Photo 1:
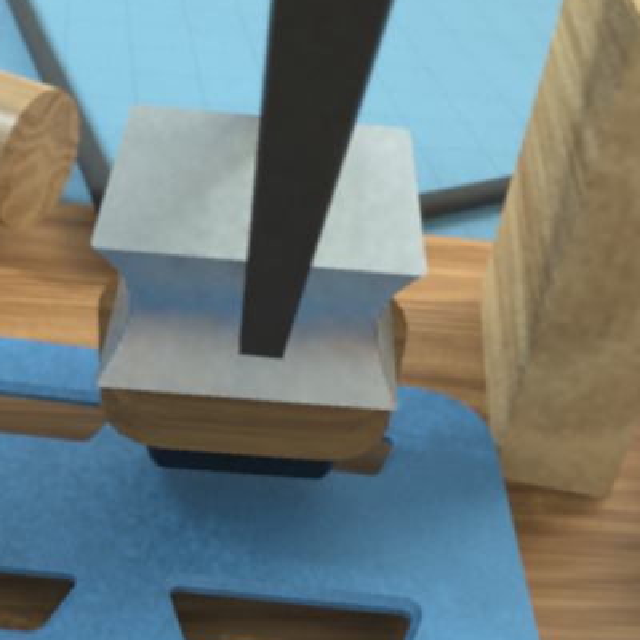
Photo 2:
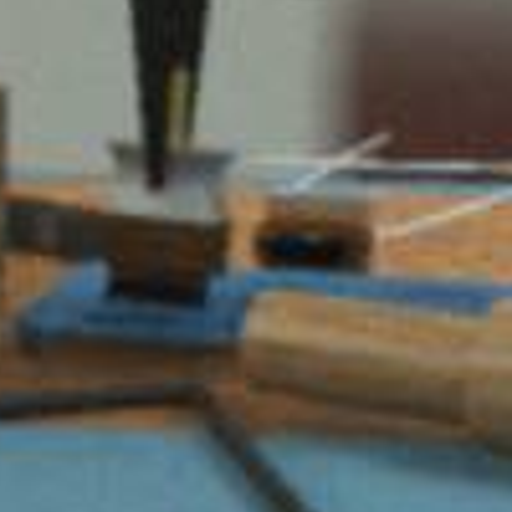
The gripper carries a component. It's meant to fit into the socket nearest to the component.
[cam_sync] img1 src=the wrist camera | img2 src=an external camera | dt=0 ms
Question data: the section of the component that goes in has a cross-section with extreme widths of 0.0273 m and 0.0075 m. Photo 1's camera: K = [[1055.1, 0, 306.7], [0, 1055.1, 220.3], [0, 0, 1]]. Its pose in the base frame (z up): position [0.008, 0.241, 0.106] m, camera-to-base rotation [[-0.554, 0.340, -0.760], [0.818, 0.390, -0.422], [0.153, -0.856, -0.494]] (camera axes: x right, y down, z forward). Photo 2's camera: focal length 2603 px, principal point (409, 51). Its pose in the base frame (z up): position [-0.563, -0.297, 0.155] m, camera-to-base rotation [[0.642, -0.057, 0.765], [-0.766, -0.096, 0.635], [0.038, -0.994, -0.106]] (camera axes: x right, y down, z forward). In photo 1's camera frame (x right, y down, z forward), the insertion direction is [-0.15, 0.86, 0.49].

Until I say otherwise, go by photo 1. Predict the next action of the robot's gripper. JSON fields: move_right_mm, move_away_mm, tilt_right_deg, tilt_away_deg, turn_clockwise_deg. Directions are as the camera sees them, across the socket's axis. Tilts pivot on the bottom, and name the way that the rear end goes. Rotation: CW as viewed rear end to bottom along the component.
{"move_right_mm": 6.7, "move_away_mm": 7.9, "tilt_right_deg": 3, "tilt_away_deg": 7, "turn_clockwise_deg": 0}
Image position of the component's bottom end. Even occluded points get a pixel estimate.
(241, 451)
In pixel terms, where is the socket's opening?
(295, 440)
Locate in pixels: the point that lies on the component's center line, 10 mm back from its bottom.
(246, 396)
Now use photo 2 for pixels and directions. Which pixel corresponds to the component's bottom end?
(157, 302)
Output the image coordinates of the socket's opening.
(124, 319)
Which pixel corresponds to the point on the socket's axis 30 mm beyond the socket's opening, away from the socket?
(127, 207)
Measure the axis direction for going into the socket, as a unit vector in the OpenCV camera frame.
[-0.04, 0.99, 0.11]
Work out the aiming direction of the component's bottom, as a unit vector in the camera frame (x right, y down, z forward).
[-0.10, 0.99, 0.00]
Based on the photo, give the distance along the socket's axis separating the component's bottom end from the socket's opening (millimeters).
3.5
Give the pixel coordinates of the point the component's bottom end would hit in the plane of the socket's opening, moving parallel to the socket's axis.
(157, 315)
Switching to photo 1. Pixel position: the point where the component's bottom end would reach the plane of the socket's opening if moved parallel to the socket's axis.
(238, 472)
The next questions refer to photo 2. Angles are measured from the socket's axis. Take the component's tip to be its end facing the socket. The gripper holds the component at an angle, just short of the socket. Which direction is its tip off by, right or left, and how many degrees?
Left, 4 degrees
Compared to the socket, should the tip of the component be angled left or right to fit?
Right.
